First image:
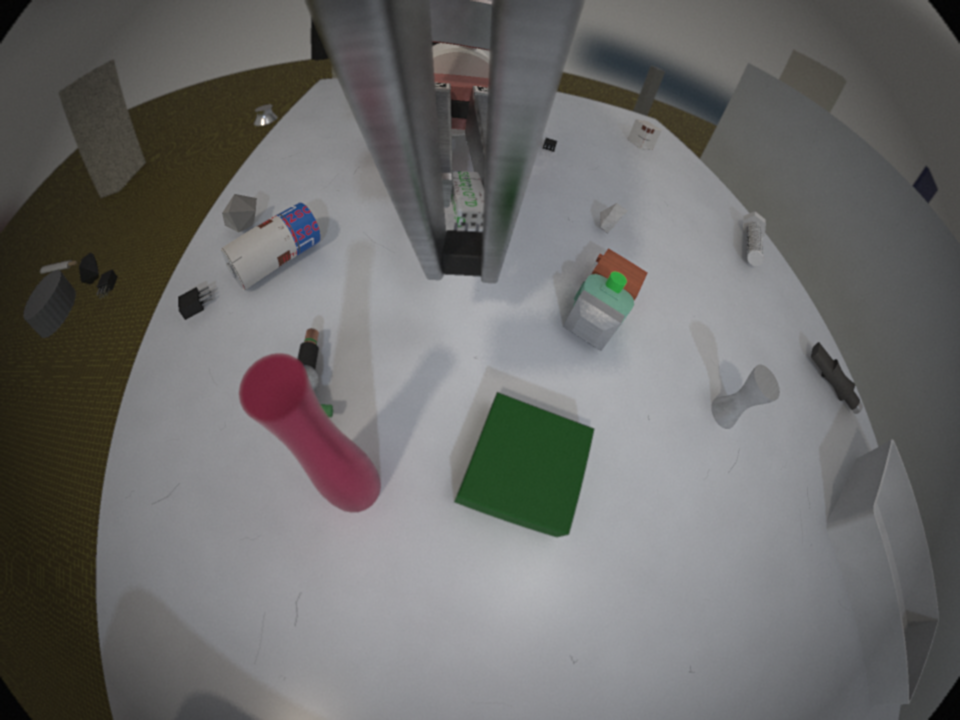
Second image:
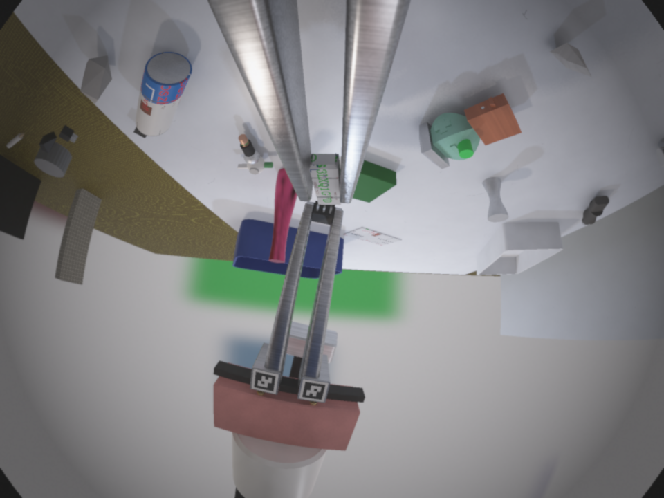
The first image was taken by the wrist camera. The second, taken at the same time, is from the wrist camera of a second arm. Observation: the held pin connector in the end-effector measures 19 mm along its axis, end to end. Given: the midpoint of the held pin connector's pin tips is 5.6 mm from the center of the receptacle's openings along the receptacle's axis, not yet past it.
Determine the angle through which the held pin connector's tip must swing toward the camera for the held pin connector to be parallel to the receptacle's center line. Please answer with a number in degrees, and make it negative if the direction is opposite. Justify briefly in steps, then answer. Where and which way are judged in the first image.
Tip at [467, 228]
10 mm back along its center line: [464, 246]
If it were straight, that would be at [470, 246]
The difference has a component of 1.0 px toward the camera
At about 2.47 px/mm, that's 1.0 / 2.47 = 0.4 mm
Its rear end leans asin(0.4 / 10) = 2° that way, so its tip points away from the camera
=> 2
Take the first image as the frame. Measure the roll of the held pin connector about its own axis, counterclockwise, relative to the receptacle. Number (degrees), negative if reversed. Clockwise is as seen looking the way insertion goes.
6
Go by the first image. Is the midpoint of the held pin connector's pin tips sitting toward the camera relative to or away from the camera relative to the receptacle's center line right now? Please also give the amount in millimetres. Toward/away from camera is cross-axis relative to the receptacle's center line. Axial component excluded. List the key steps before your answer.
The first image: tip at [467, 228], receptacle at [473, 220]
The second image: tip at [325, 203], receptacle at [330, 198]
Let g be the gap along the axis, d the offset away from the first image's camera, and s the offset to the right in the first image
s ≈ -2.8 mm
In the first image it looks 2.2 mm out along the axis: 0.57 g + 0.82 d + 0.02 s = 2.2
In the second image it looks 2.5 mm out along the axis: 0.49 g - 0.75 d + 0.44 s = 2.5
Solving: g = 5.7 mm, d = -1.2 mm
=> toward, 1.2 mm
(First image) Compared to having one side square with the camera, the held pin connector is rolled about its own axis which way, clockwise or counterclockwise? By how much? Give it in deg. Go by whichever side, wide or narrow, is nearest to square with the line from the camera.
counterclockwise, 6 degrees
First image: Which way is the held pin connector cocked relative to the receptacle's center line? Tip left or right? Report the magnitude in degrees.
right, 11 degrees
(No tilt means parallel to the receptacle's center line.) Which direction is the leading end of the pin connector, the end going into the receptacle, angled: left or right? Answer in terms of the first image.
right
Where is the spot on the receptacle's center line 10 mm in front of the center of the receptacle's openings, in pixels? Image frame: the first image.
[477, 237]
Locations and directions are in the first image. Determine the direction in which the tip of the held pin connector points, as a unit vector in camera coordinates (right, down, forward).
[0.05, -0.83, 0.56]
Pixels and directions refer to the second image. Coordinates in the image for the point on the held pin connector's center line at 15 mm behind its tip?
[322, 214]
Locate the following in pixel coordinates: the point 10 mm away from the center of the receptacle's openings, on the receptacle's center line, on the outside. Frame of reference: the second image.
[331, 206]
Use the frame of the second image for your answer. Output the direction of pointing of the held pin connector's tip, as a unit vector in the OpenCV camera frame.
[0.13, -0.26, -0.96]
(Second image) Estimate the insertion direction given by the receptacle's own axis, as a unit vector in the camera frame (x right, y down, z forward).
[-0.07, -0.30, -0.95]
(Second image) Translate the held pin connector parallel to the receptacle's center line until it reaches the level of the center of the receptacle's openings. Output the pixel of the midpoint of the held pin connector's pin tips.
[324, 198]
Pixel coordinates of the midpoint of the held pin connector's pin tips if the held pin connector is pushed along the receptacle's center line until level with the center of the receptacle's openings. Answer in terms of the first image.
[465, 219]
